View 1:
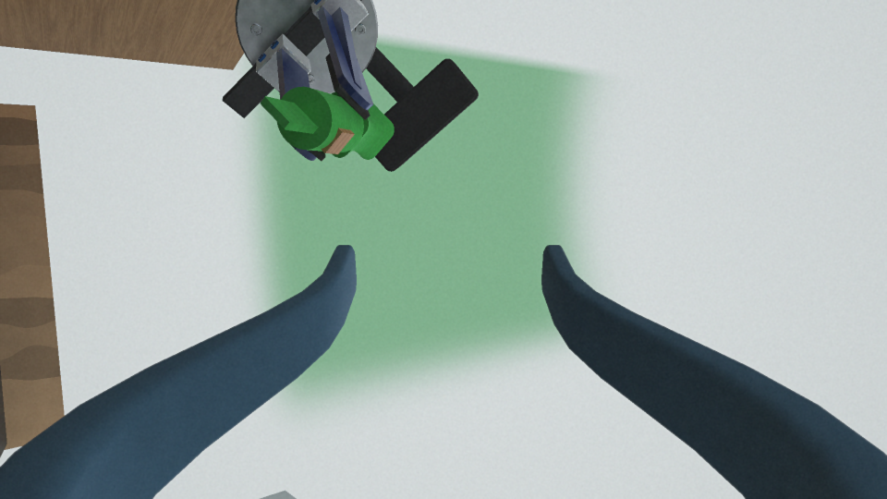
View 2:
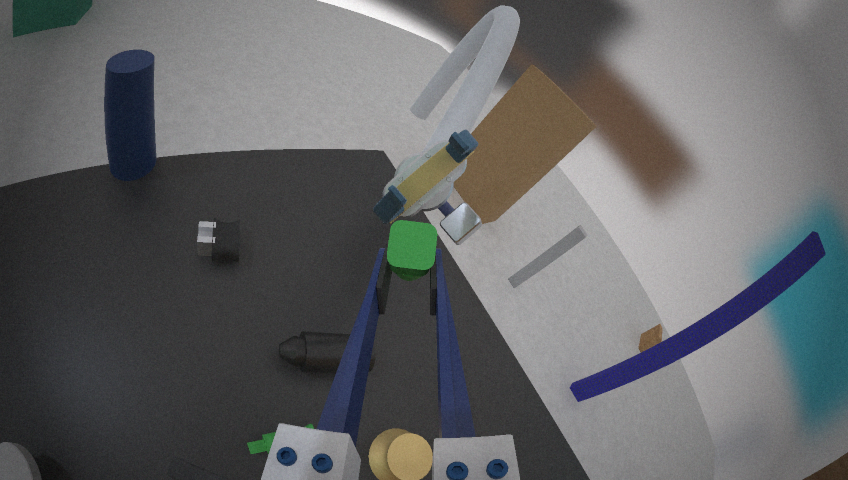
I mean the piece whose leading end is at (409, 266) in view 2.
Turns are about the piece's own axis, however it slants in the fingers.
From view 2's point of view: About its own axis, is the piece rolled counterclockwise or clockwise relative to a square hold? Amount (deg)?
5.7° clockwise
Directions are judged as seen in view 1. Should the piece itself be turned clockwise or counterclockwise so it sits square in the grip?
Clockwise
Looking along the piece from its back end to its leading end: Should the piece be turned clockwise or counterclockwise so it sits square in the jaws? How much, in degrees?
5.7° counterclockwise
